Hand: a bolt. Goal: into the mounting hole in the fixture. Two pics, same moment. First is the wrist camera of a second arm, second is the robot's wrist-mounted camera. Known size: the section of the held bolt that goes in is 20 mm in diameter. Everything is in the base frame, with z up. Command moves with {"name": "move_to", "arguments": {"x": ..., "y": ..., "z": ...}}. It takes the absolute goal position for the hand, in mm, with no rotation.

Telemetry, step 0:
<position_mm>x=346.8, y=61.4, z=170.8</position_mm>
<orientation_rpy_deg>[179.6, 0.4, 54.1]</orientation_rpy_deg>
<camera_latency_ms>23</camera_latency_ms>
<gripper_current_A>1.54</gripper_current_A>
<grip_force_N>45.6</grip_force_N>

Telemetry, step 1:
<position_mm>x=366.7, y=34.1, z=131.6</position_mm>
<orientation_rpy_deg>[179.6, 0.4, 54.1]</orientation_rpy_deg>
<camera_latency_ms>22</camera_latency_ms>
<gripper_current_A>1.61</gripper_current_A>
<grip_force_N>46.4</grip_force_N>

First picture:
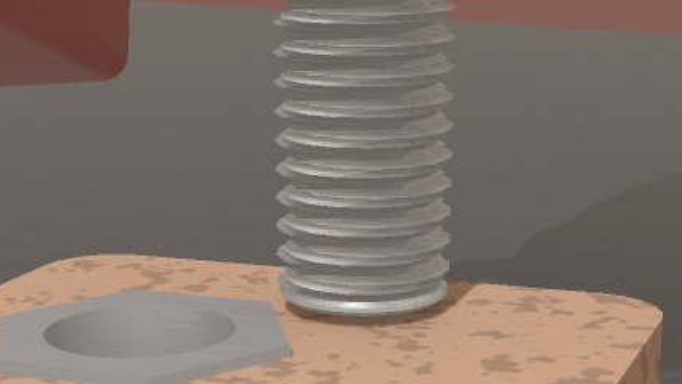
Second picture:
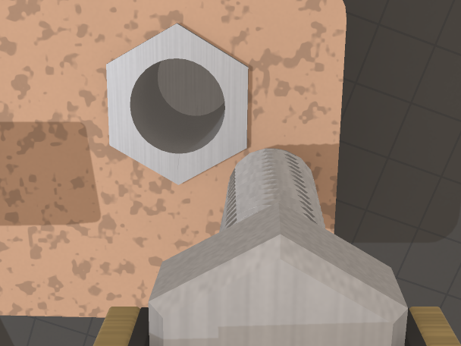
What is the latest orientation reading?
[179.6, 0.4, 54.1]

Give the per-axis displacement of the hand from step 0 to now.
x=19.9, y=-27.3, z=-39.2
